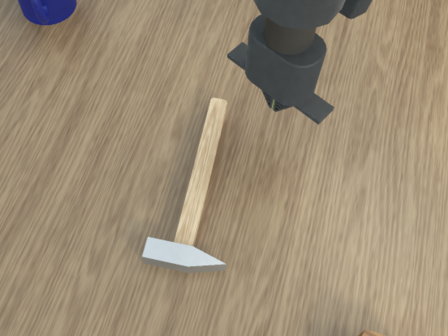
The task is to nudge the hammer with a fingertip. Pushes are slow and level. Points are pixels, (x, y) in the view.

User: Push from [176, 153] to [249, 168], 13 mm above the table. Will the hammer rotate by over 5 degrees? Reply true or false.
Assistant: true

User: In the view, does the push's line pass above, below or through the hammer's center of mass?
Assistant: Above it

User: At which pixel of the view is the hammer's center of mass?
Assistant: [181, 244]

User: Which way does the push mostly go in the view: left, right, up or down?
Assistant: right
